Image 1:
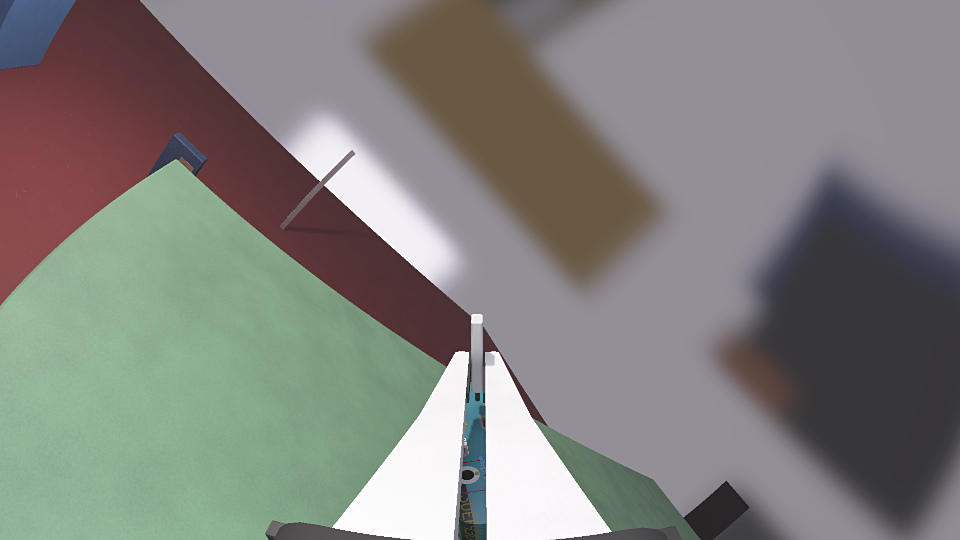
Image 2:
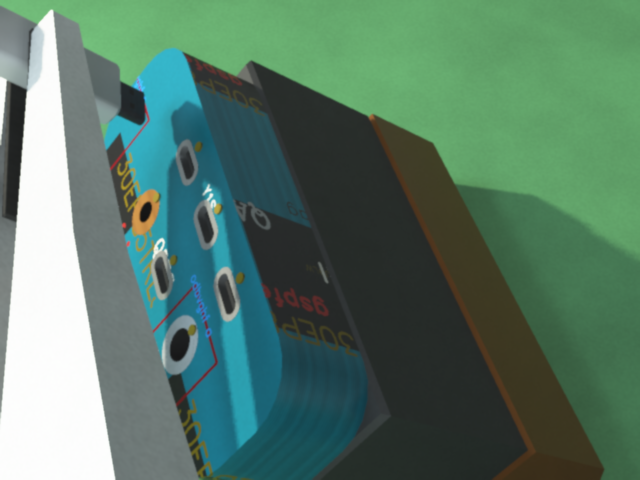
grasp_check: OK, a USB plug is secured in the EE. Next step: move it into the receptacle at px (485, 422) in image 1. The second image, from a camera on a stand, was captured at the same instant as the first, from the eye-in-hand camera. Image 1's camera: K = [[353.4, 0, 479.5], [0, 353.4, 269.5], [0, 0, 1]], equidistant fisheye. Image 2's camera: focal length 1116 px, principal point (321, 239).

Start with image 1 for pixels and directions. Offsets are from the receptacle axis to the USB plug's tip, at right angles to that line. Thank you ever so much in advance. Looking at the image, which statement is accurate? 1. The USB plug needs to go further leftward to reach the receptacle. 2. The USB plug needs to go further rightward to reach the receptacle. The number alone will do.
2

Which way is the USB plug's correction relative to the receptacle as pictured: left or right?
Right

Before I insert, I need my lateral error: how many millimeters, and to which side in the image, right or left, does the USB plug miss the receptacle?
3.4 mm, left

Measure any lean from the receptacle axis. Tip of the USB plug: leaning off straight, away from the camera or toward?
Toward

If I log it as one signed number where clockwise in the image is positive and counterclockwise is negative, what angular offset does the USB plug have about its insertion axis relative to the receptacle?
11°

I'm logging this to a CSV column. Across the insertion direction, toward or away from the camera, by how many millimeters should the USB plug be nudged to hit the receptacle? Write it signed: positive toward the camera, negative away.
13.6

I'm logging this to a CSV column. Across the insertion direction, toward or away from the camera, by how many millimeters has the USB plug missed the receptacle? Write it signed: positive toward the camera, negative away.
-13.6

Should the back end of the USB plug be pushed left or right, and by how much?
Left, 2°
